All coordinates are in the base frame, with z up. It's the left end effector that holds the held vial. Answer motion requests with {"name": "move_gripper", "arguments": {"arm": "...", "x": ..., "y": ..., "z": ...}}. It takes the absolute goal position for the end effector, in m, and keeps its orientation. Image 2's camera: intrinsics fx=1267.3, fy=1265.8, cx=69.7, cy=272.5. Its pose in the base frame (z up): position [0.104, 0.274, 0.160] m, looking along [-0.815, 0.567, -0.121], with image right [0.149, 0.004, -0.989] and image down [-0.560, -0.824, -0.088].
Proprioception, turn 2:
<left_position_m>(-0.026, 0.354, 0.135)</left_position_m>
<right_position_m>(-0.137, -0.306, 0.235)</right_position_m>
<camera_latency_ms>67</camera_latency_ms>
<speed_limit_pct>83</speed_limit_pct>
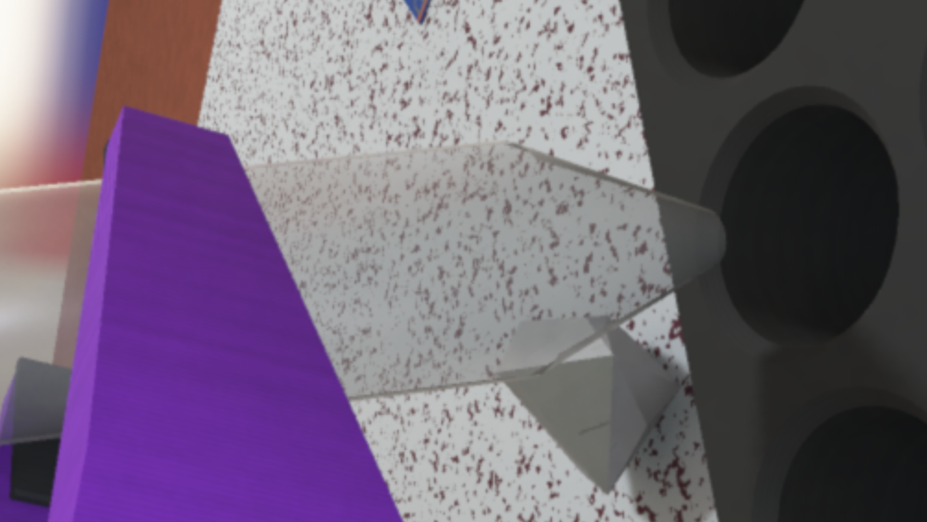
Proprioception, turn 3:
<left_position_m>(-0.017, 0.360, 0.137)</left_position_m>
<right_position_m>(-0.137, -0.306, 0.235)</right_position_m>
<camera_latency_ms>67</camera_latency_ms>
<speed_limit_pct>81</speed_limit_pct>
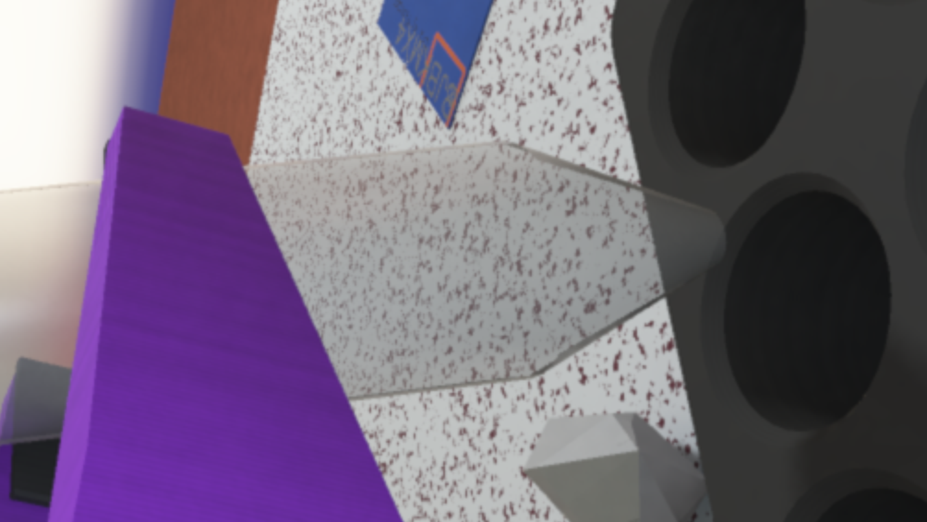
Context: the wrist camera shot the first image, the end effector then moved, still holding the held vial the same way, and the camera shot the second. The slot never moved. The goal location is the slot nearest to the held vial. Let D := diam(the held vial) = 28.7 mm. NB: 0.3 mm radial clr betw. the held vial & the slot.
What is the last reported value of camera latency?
67 ms

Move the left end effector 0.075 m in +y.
{"name": "move_gripper", "arguments": {"arm": "left", "x": -0.017, "y": 0.435, "z": 0.137}}
